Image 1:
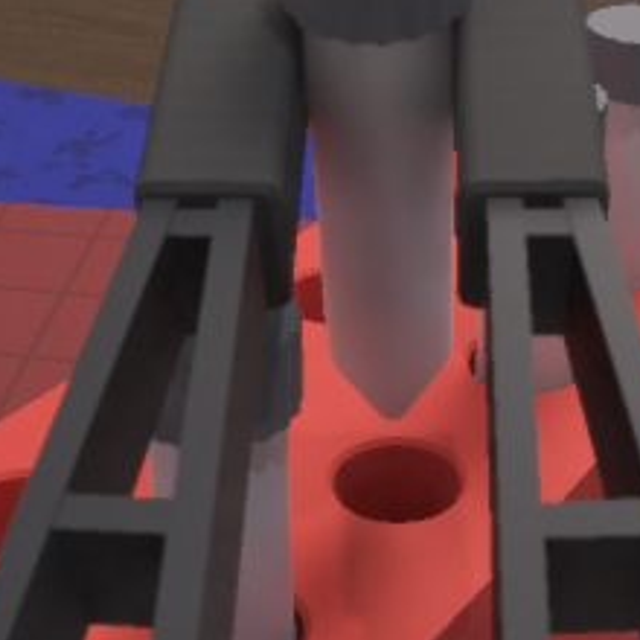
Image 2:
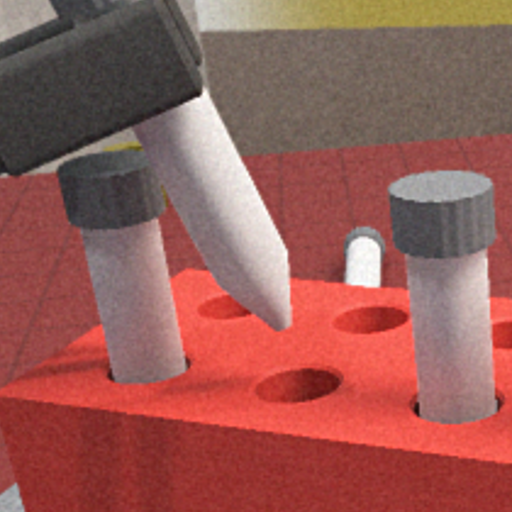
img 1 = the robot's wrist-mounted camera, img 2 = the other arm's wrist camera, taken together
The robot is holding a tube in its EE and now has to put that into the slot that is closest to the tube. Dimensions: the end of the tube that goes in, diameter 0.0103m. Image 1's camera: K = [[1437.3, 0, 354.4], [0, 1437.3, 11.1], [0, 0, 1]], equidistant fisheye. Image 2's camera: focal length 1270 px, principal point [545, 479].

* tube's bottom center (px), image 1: [392, 409]
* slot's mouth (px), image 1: [397, 478]
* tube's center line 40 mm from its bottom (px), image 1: [379, 55]
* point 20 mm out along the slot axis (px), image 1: [399, 291]
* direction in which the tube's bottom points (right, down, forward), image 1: [0.04, 0.80, 0.60]
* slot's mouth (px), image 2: [297, 382]
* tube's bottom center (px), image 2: [283, 326]
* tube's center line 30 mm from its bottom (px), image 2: [176, 122]
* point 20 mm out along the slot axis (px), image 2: [277, 245]
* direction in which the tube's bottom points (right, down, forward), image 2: [0.34, 0.79, 0.52]
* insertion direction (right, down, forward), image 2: [0.03, 0.86, 0.50]
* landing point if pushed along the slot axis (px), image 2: [291, 381]
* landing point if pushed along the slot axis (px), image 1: [391, 483]
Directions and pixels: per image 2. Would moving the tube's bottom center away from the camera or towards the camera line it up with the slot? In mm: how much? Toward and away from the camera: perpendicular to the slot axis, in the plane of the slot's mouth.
towards, 0.5 mm
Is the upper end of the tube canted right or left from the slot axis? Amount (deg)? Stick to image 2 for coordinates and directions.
left, 18°
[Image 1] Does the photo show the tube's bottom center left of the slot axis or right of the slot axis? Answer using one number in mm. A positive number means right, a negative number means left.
-0.5
